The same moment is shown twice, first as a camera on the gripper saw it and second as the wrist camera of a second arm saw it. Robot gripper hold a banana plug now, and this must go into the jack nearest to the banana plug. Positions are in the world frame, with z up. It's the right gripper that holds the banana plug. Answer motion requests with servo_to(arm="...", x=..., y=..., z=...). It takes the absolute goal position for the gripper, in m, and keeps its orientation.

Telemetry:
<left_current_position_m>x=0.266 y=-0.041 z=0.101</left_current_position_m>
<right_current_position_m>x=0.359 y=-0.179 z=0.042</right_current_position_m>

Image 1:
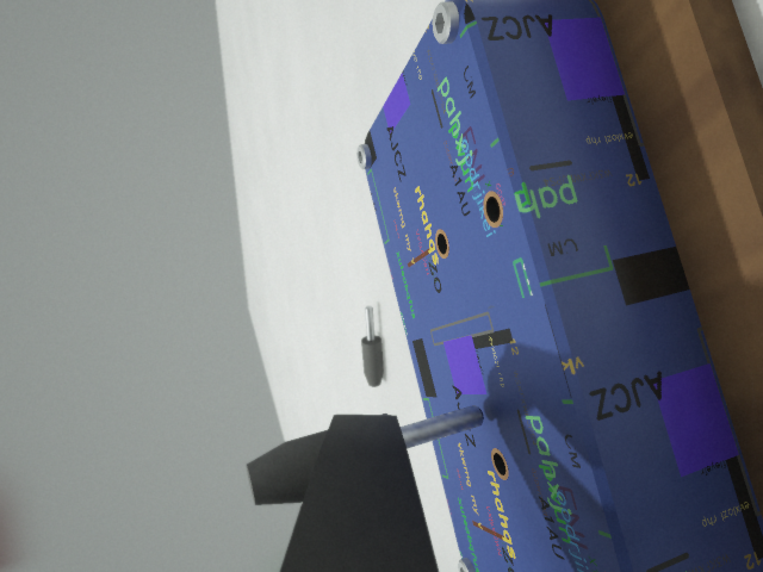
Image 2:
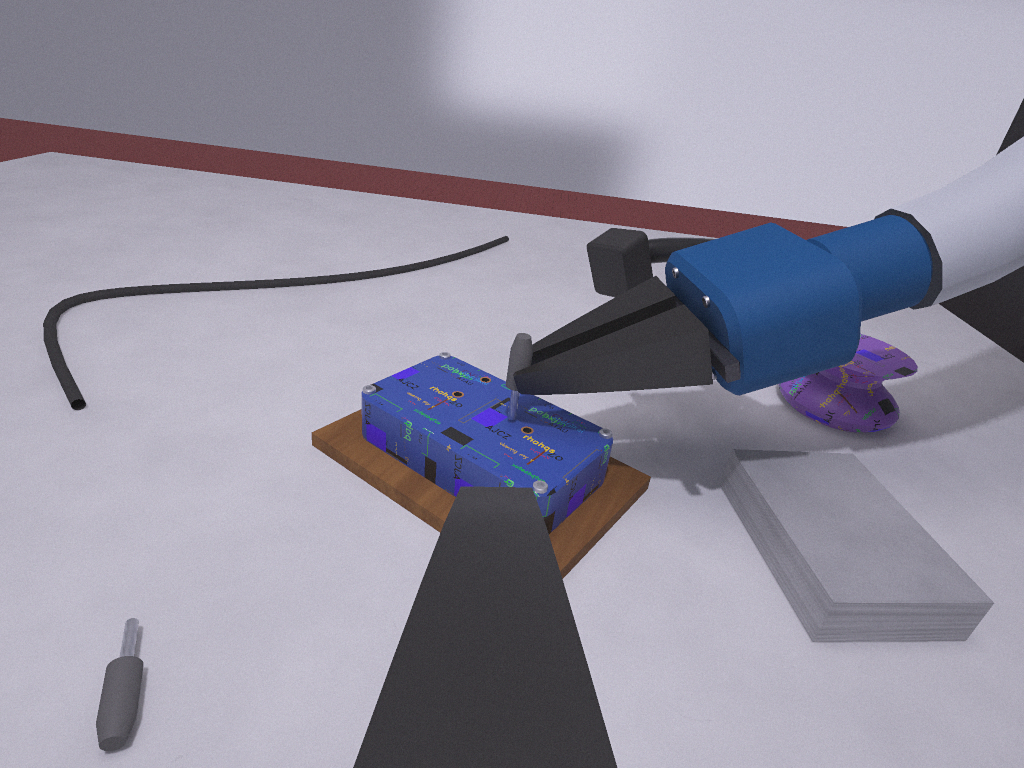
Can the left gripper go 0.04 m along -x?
servo_to(arm="left", x=0.226, y=-0.041, z=0.101)
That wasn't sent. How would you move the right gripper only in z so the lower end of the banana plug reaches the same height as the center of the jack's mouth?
servo_to(arm="right", x=0.359, y=-0.179, z=0.040)
